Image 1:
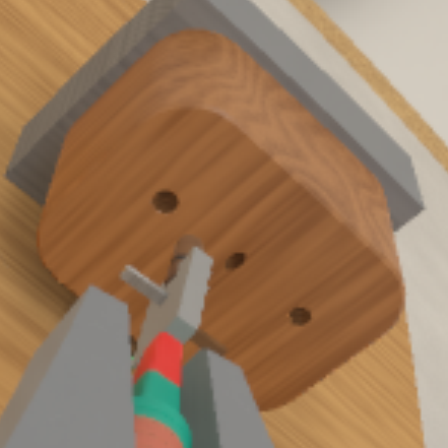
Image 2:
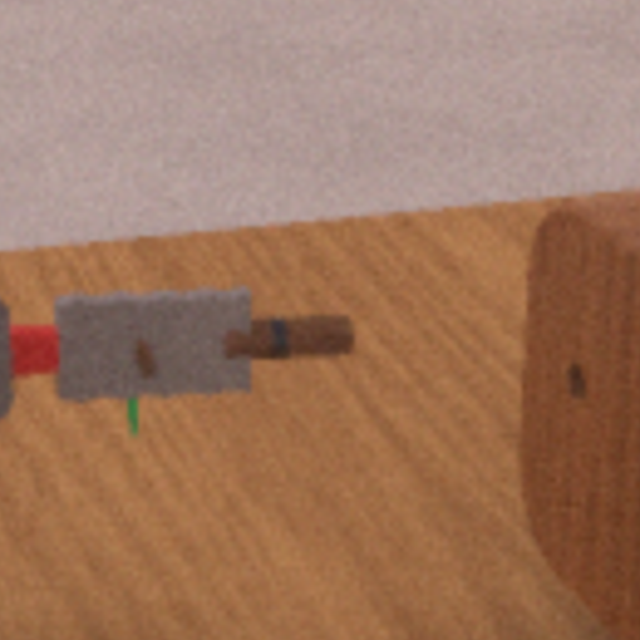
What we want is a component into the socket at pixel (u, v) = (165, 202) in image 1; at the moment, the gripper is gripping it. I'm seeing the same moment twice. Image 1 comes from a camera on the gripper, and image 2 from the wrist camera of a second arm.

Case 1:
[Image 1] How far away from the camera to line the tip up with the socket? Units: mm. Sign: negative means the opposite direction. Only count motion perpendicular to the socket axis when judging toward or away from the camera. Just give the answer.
8.2
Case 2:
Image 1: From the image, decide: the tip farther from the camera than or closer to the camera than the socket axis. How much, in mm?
8.2 mm closer
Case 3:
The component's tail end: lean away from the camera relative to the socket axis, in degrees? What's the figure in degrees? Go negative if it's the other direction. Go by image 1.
-7
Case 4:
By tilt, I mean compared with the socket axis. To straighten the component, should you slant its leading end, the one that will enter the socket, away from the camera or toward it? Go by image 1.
toward
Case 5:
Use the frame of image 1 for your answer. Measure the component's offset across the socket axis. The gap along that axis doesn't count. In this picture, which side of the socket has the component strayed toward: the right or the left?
It has strayed toward the right.
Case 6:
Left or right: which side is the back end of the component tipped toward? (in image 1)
Left
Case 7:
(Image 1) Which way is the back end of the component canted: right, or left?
It's canted left.
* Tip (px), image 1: [189, 247]
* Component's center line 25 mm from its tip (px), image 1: [169, 326]
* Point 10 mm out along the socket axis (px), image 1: [161, 231]
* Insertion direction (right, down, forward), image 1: [0.02, -0.66, 0.75]
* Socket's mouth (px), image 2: [575, 382]
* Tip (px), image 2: [348, 334]
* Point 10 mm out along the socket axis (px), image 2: [495, 395]
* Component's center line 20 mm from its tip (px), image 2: [161, 343]
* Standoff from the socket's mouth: 27.1 mm
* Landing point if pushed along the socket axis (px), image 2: [574, 302]
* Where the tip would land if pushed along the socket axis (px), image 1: [196, 164]
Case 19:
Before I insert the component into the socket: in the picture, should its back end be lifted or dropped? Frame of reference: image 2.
Dropped
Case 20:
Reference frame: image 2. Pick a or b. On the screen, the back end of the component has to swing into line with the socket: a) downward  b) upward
a
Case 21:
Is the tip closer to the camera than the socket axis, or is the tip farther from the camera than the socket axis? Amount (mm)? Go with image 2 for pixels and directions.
2.8 mm closer
